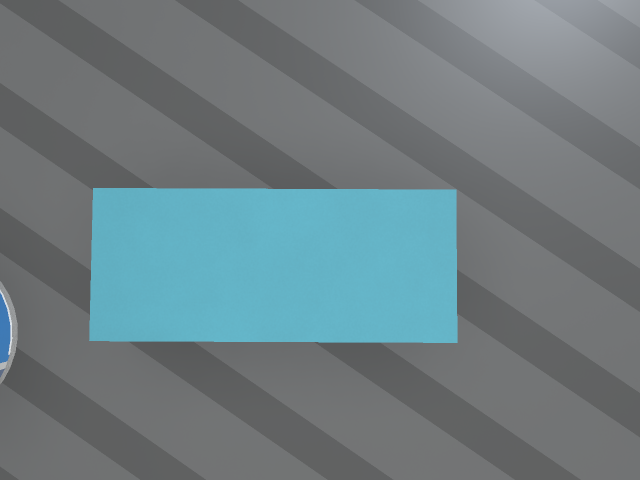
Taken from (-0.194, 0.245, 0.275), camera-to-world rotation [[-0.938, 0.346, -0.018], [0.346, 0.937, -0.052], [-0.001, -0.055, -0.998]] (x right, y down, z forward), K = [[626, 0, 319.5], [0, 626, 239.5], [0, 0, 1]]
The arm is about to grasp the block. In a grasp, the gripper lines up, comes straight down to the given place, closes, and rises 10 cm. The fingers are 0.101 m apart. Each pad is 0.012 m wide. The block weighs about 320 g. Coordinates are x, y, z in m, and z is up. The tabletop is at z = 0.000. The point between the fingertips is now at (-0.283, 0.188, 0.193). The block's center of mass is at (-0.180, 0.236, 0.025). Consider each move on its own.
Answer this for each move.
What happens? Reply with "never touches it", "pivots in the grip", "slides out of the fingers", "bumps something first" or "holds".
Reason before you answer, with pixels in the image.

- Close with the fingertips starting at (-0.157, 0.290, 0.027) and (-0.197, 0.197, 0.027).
Open fingertips: (270, 416) and (285, 160)
Their height above the table: 0.027 m
Way in: clear.
The fingers overlap it by 0.023 m from their tips.
Width at the pads: 0.055 m
Once gripped, the pads press on it head-on.
Weight: about 320 g
Center of mass: (278, 265), 0.002 m horizontally from the middle of where it's gripped
The pads can hold that.
Answer: holds

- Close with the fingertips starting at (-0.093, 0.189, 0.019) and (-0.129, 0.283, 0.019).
Open fingertips: (42, 231) and (201, 420)
Their height above the table: 0.019 m
Way in: clear.
The fingers overlap it by 0.031 m from their tips.
They meet a corner or a slope.
That's too steep for friction to hold.
Answer: slides out of the fingers
